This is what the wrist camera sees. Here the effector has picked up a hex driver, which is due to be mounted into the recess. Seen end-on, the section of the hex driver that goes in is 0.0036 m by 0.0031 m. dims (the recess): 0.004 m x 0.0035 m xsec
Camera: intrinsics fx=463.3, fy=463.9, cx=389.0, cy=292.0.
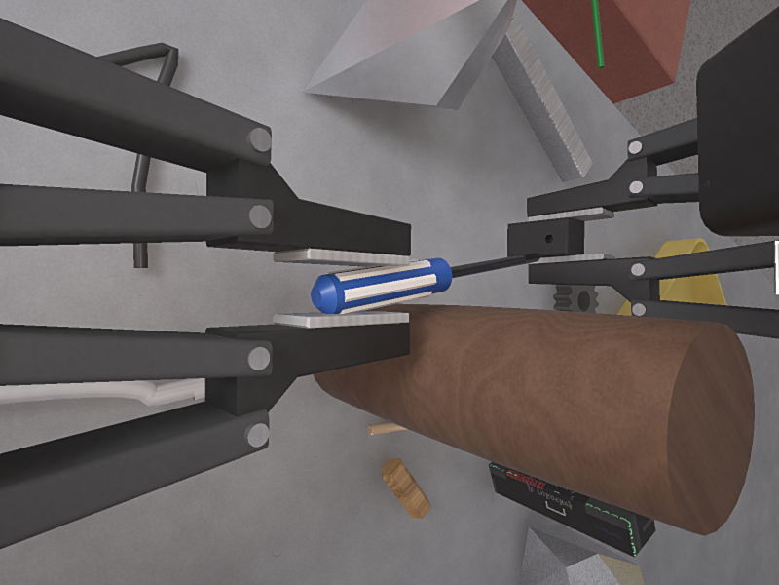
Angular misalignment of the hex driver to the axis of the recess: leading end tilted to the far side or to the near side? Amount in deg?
1° to the near side

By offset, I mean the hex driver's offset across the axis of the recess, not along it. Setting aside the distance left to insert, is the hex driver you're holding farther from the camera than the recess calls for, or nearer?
Nearer

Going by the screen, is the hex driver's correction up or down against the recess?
The correction is up on the screen.

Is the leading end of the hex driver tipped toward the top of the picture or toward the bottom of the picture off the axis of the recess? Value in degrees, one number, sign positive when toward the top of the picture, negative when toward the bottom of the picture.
+9

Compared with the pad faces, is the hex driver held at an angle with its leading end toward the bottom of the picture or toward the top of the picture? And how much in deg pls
9° up

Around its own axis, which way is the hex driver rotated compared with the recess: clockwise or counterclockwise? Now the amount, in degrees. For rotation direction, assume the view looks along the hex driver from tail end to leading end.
Can't tell exactly from this view: somewhere between 22° clockwise and 8° counterclockwise. I'd look again from closer, or from another side.

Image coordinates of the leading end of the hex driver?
(536, 257)

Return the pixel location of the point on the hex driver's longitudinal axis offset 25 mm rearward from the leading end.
(496, 264)

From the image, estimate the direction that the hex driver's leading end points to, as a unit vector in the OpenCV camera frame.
[0.76, -0.15, 0.63]

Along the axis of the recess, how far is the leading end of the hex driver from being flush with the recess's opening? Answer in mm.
20.5 mm

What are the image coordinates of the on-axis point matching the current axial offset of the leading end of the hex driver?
(522, 234)

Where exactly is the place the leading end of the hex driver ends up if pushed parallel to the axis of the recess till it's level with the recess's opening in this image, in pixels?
(562, 259)
